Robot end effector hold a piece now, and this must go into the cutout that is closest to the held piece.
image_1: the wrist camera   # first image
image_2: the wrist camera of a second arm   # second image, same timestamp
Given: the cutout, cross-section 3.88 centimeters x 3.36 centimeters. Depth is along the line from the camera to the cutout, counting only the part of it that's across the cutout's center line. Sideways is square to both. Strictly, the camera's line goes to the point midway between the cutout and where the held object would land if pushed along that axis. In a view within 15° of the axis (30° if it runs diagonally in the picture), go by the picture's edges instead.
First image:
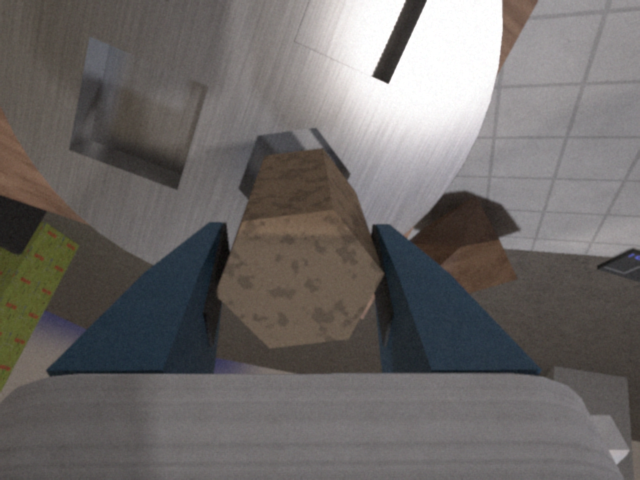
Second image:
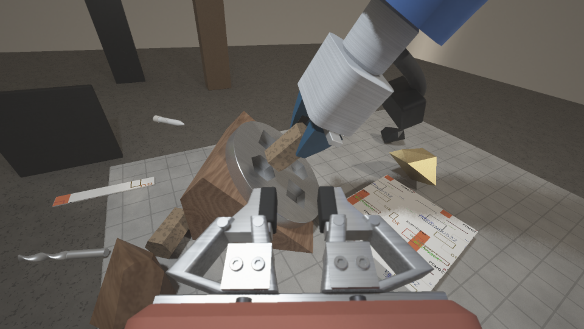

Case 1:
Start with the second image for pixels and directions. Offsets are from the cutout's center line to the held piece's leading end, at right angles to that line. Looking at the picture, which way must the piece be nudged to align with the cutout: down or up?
Up
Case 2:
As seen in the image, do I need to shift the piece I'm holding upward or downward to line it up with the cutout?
upward
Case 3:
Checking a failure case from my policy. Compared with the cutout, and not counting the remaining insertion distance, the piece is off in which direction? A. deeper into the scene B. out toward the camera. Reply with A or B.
B
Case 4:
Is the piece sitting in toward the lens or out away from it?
in
